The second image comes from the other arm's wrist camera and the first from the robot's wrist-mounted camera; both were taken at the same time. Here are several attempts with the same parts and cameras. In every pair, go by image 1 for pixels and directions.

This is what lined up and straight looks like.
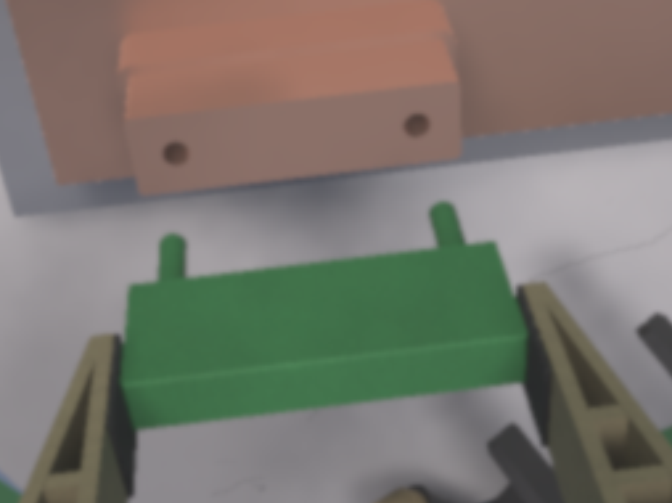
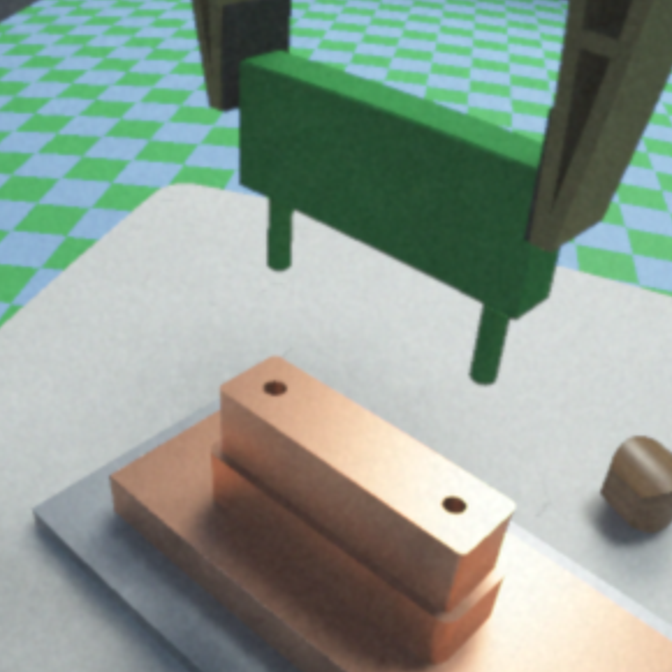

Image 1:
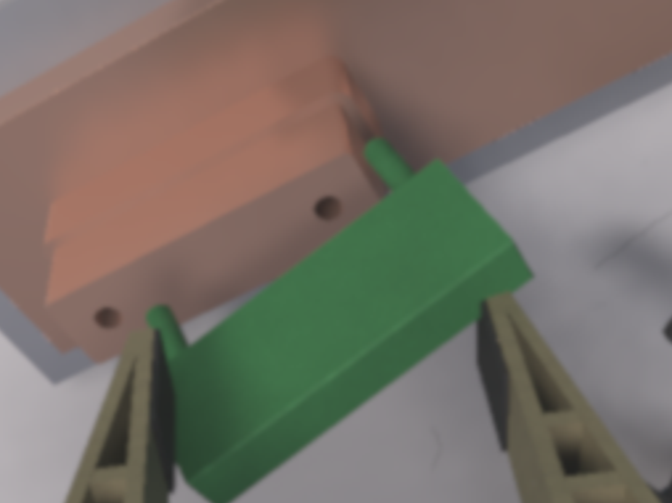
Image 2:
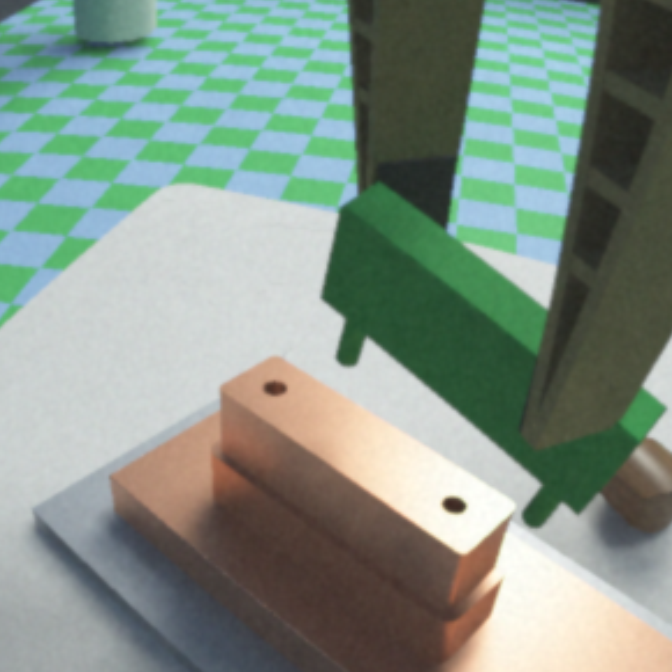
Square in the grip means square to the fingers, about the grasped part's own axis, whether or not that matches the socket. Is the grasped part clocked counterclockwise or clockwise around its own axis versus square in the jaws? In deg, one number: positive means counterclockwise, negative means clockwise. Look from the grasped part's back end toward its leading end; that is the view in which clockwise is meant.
24.8
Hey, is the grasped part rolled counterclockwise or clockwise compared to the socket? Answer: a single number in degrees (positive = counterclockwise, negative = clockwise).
1.6
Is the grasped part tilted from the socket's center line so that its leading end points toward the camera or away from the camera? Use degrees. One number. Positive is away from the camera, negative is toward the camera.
-0.5
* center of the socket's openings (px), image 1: (215, 264)
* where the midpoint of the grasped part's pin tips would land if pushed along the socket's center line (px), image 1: (264, 208)
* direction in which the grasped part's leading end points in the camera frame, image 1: [-0.40, -0.58, 0.71]

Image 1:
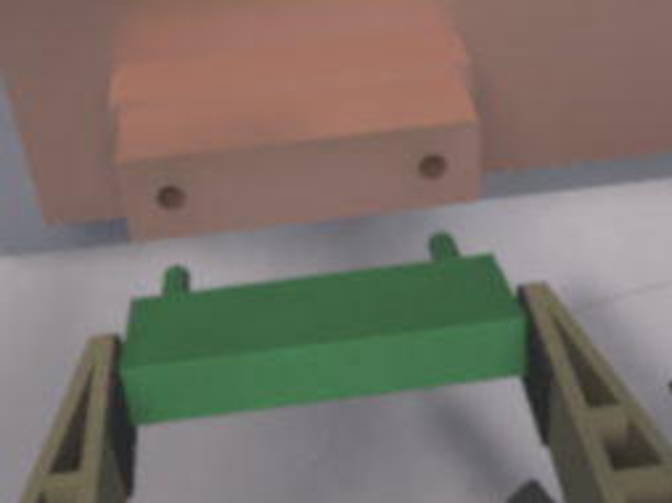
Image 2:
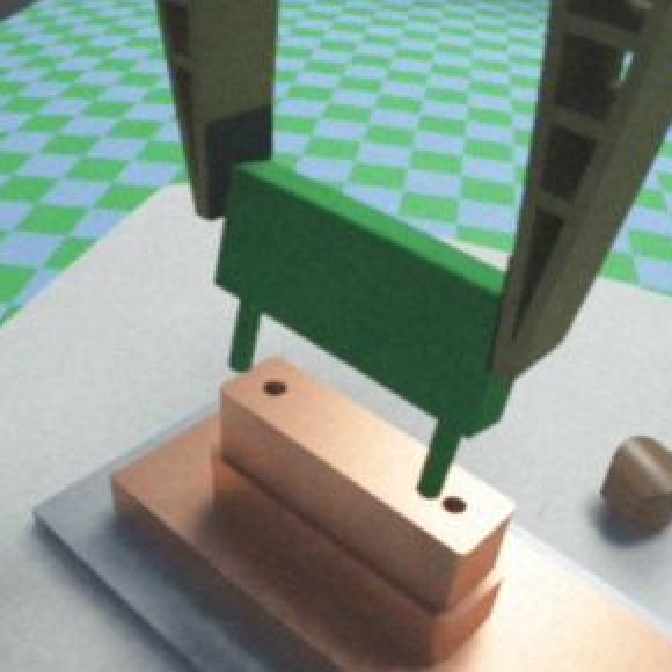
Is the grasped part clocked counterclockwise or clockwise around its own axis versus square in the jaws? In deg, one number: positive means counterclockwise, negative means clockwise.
0.1
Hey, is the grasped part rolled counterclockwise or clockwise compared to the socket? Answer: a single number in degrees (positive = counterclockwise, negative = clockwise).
0.0
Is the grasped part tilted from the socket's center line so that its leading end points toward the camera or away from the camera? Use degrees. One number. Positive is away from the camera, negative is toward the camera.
11.7
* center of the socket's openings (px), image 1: (302, 182)
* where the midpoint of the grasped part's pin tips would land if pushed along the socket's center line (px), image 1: (305, 228)
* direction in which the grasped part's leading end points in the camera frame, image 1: [-0.09, -0.44, 0.89]

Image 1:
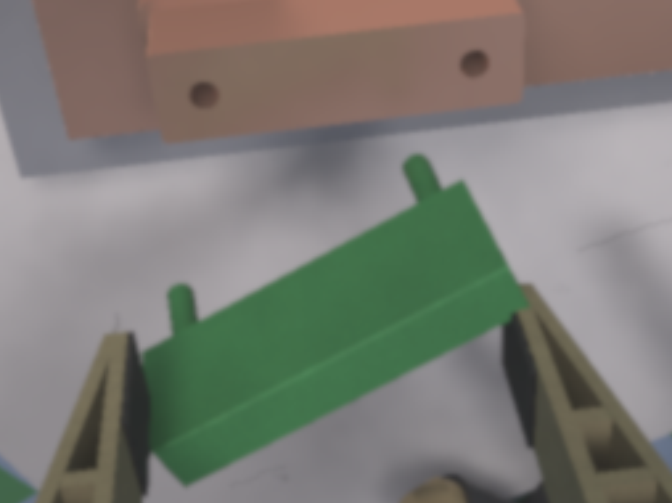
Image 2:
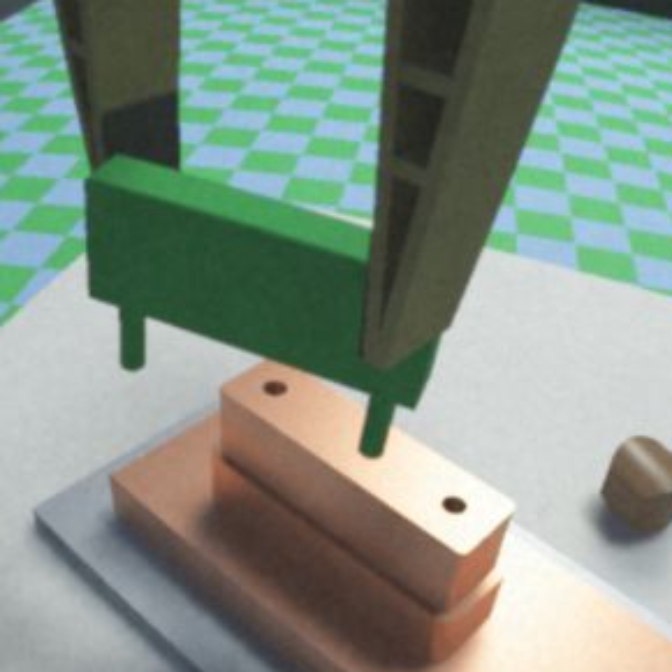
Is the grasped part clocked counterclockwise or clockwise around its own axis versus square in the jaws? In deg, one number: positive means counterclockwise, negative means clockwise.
22.6
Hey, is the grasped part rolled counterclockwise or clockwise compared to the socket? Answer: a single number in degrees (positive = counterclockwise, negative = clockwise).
22.5
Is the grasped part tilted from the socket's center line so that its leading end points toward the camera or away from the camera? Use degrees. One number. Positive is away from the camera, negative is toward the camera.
0.1
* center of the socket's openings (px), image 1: (339, 79)
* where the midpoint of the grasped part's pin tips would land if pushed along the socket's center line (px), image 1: (290, 185)
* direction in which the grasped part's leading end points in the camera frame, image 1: [-0.19, -0.60, 0.77]

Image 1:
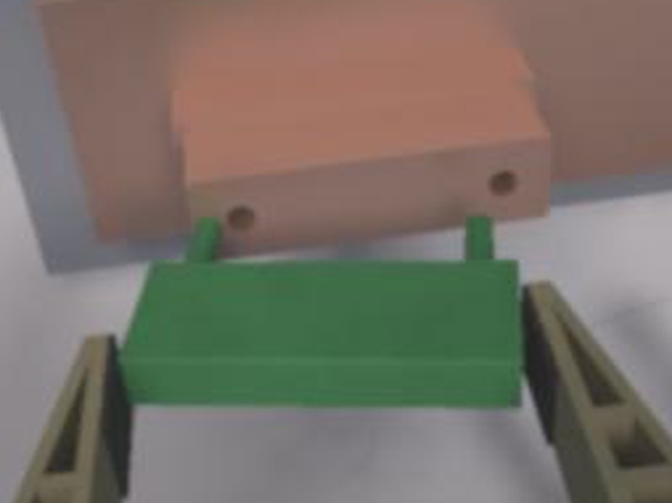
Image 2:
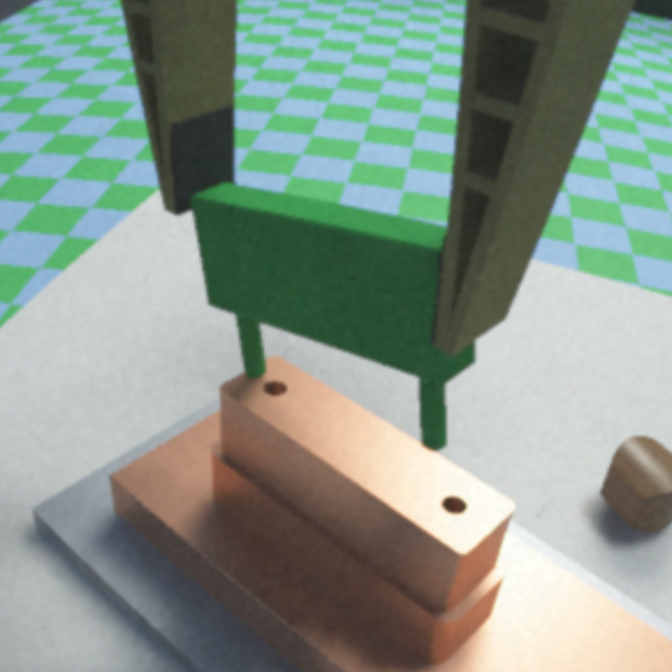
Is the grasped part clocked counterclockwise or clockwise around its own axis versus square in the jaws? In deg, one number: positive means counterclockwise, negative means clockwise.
0.0
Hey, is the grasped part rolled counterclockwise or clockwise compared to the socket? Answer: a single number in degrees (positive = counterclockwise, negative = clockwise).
0.0
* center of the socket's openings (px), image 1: (372, 201)
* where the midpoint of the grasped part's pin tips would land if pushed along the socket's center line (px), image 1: (339, 206)
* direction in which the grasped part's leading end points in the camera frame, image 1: [0.09, -0.63, 0.77]

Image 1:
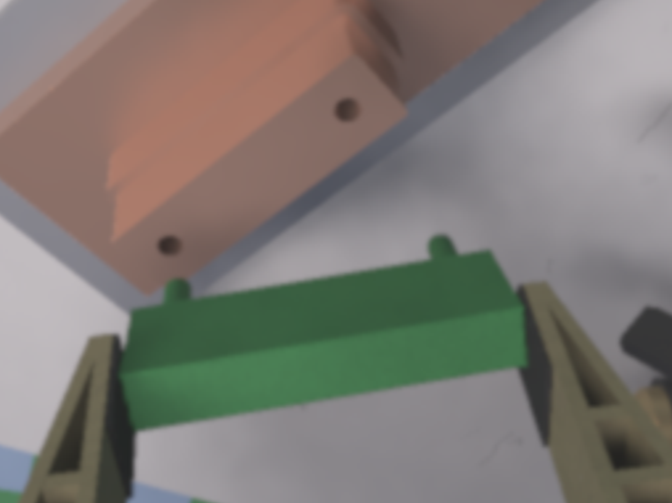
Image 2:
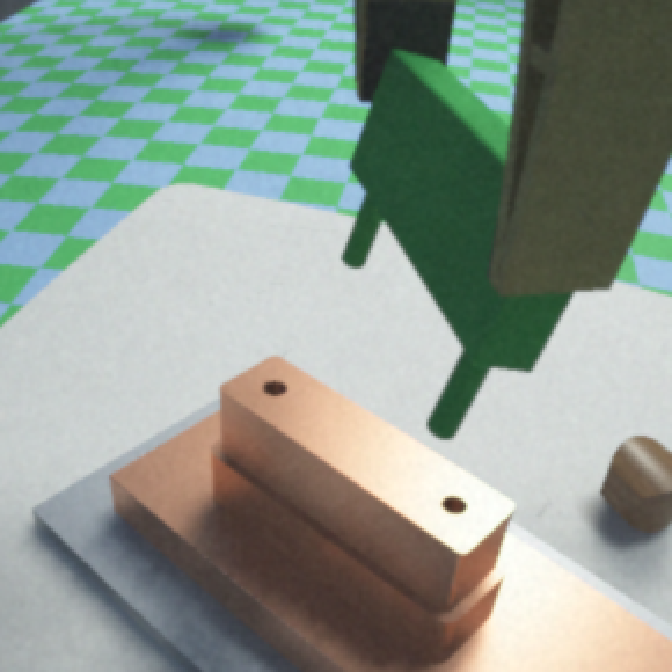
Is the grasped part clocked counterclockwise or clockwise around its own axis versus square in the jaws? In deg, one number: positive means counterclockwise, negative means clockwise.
2.5
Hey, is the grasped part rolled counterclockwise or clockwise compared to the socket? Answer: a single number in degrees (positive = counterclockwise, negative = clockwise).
-32.2
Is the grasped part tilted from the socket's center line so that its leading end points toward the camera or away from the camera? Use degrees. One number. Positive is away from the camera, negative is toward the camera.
15.0
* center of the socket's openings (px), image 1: (255, 180)
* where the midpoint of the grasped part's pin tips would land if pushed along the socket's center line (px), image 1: (297, 172)
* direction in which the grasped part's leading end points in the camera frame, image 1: [-0.09, -0.40, 0.91]
